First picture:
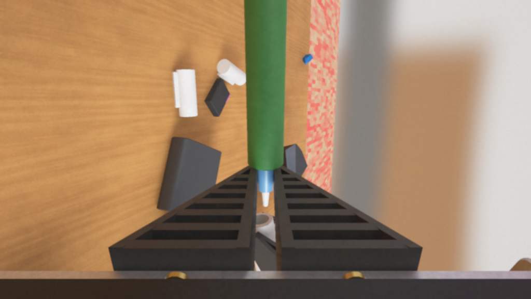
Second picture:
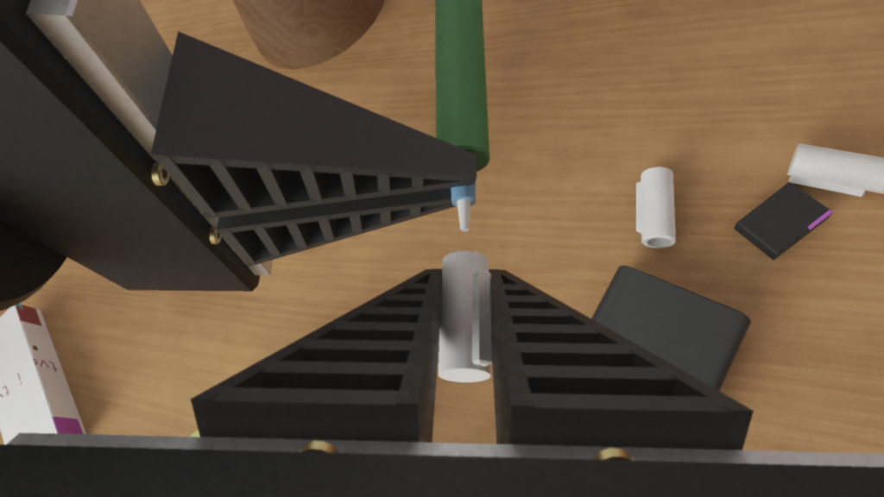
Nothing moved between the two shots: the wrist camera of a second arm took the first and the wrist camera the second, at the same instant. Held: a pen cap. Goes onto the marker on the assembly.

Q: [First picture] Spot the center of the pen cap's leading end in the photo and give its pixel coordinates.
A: (259,219)

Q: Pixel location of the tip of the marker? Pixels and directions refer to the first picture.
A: (265,205)

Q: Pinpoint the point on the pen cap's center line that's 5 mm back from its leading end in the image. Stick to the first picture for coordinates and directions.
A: (261,229)

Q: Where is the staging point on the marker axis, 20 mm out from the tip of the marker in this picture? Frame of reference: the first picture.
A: (265,243)

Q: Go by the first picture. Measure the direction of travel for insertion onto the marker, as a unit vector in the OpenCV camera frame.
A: [0.00, -0.93, -0.37]

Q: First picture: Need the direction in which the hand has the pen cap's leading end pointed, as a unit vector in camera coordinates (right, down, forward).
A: [-0.14, -0.94, -0.31]

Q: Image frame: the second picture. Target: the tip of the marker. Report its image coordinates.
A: (464,229)

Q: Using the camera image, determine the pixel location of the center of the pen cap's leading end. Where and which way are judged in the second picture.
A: (465,260)

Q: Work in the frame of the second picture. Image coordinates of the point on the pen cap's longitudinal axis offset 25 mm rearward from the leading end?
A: (464,359)

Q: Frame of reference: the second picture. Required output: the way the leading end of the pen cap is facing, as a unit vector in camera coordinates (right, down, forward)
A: [0.03, -0.87, 0.48]

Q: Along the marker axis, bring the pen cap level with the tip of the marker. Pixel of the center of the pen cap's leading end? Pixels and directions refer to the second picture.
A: (464,233)

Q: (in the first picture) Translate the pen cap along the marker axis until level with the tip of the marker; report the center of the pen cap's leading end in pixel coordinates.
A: (259,204)

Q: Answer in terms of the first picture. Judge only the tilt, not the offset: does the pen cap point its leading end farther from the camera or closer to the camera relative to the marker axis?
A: Farther

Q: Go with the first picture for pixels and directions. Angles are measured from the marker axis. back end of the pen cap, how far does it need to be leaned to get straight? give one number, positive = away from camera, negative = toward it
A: +3.2°

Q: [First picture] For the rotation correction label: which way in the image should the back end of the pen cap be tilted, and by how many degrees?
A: Left, 8.1°

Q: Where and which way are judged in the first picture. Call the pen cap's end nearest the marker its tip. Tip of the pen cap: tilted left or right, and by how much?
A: Left by 8.1°

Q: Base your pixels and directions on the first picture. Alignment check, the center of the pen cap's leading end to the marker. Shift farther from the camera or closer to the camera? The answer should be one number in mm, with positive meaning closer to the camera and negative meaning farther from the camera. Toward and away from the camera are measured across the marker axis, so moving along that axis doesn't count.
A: 0.3

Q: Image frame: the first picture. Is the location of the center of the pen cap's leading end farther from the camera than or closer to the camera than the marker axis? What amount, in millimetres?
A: Farther, 0.3 mm

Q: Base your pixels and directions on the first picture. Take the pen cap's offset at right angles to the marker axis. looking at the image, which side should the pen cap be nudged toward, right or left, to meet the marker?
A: right

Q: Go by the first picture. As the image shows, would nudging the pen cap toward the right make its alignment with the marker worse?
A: No
